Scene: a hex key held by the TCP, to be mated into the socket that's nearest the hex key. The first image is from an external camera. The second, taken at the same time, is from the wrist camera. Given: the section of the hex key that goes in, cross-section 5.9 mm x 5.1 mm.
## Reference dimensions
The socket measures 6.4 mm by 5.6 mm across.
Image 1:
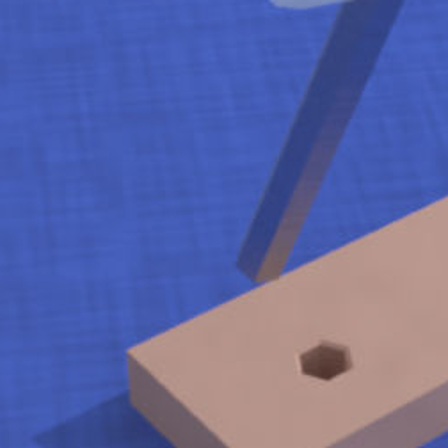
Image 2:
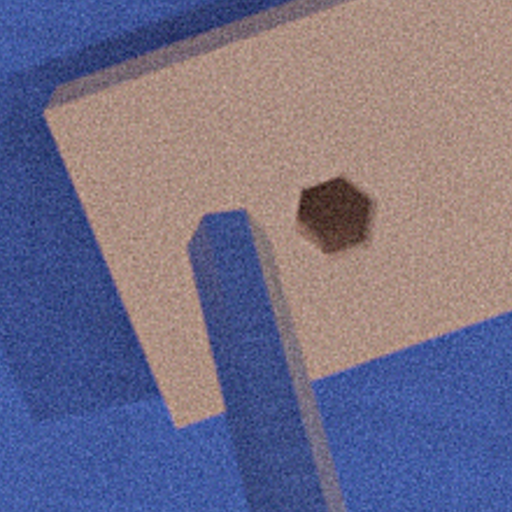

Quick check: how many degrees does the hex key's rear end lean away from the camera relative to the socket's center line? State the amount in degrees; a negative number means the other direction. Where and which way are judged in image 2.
15

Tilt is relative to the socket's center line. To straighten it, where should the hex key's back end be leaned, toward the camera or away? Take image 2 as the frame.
It should be leaned toward the camera.

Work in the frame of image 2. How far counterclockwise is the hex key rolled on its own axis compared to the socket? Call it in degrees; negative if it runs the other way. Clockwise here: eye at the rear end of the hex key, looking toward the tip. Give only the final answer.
-16

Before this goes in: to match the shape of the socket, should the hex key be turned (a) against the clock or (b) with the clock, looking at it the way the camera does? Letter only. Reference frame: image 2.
a

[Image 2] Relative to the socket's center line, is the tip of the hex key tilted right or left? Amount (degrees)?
left, 13°

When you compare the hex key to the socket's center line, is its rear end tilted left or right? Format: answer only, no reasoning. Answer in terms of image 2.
right

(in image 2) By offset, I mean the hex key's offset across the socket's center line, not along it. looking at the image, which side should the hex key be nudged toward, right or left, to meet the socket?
right

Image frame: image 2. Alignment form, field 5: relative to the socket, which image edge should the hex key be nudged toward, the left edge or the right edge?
Right edge

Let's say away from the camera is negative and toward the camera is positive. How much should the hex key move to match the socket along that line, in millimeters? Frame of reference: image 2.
-1 mm

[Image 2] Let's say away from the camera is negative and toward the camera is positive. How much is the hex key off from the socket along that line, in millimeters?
+1 mm
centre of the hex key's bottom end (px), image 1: [258, 264]
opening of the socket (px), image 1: [324, 359]
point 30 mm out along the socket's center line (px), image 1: [327, 154]
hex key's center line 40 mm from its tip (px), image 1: [362, 24]
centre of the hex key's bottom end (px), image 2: [226, 238]
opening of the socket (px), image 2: [333, 217]
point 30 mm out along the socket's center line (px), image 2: [322, 340]
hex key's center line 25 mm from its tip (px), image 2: [281, 447]
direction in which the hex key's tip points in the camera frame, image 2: [-0.22, -0.53, 0.82]
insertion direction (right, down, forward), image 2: [-0.03, -0.28, 0.96]
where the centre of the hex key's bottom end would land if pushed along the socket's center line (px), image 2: [238, 186]
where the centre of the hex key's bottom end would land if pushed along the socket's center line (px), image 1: [259, 358]

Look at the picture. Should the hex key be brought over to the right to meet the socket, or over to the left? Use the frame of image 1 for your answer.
right

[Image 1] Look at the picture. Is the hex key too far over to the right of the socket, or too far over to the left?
left
